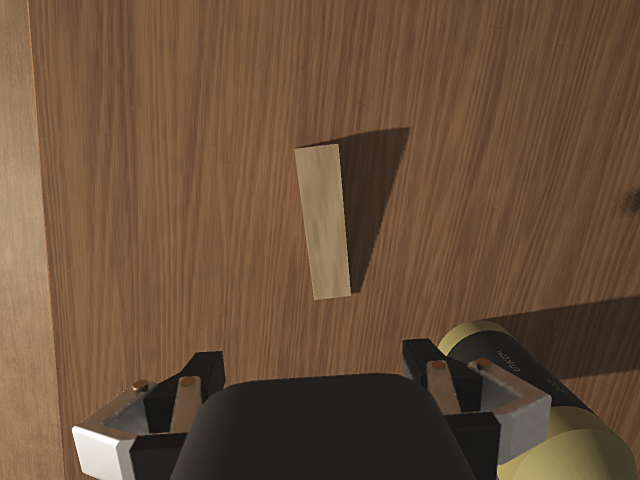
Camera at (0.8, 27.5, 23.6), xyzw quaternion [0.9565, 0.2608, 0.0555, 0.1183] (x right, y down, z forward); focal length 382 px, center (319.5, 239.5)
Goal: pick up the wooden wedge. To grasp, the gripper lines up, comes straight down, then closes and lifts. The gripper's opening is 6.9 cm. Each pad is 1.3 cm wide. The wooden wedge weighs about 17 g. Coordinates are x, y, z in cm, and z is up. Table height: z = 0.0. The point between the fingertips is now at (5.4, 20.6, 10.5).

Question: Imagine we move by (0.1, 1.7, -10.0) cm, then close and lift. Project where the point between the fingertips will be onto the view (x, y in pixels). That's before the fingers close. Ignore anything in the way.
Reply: (324, 251)

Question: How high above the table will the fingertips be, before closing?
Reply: 0.5 cm

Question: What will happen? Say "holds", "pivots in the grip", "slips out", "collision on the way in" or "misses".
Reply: holds

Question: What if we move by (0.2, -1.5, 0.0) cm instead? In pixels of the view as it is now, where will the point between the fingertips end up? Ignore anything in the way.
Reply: (300, 391)

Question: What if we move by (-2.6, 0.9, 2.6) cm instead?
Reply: (257, 347)

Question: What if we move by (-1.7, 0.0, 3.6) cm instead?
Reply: (265, 405)

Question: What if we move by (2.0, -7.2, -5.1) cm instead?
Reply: (276, 424)

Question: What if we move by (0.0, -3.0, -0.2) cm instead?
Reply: (276, 413)

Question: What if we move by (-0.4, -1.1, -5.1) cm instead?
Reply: (293, 319)

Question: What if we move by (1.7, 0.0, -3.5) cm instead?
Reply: (341, 334)

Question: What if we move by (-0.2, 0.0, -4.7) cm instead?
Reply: (307, 306)
